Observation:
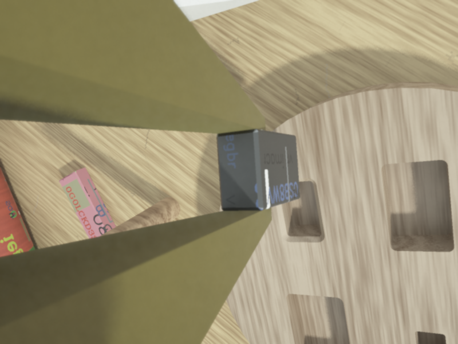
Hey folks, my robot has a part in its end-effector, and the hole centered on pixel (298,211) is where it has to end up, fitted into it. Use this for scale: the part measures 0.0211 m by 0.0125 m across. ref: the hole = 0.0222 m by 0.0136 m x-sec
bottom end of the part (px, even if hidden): (281, 168)
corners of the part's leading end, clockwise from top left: (264, 141), (294, 137), (298, 196), (268, 197)
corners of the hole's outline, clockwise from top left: (276, 184), (311, 182), (320, 238), (286, 238)
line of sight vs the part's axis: 21 deg
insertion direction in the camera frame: [0.44, -0.29, 0.85]
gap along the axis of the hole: 1.1 cm
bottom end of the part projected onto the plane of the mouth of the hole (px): (291, 159)
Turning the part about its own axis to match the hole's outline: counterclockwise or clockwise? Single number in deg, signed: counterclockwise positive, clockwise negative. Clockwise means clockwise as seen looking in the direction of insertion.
1
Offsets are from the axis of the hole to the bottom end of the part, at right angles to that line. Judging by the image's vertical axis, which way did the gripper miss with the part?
Up
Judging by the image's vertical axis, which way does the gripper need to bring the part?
Down
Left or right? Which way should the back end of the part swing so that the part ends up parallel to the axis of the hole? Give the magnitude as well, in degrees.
right, 4 deg
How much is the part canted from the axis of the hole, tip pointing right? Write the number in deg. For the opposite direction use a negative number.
4
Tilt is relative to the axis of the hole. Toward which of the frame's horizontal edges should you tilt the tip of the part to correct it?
Toward the top edge
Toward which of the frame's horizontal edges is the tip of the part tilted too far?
Toward the bottom edge
